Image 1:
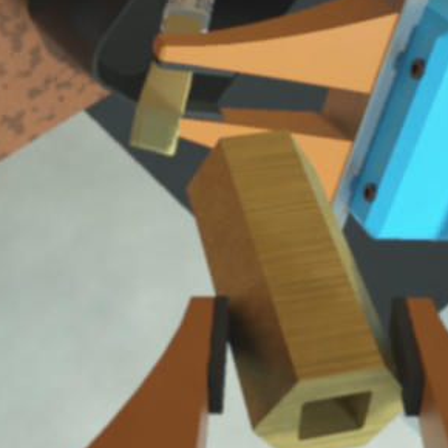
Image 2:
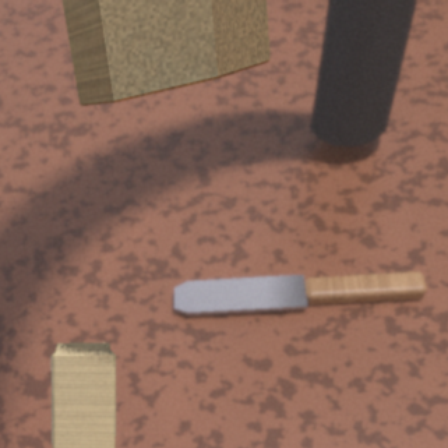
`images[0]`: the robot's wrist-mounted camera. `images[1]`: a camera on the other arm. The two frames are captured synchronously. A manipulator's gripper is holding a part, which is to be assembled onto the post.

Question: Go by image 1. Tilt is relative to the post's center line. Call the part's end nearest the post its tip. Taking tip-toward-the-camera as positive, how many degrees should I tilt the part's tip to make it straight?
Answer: -13.6 degrees
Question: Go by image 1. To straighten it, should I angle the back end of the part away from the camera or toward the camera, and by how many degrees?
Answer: Toward the camera, 13.6 degrees
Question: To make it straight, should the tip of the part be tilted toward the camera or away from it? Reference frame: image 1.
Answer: The tip should be tilted 13.6° away from the camera.
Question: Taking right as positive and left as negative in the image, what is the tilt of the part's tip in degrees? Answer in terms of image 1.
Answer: -16.9°
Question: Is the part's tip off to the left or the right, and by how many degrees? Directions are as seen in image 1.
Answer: The left, 16.9°
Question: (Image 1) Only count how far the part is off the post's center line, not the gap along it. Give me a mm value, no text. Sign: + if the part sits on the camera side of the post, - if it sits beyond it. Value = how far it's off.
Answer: 8.4
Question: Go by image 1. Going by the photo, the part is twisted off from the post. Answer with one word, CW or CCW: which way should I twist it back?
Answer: CW
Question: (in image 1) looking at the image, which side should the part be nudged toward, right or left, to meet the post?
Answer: left
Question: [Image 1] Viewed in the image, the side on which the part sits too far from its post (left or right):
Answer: Right
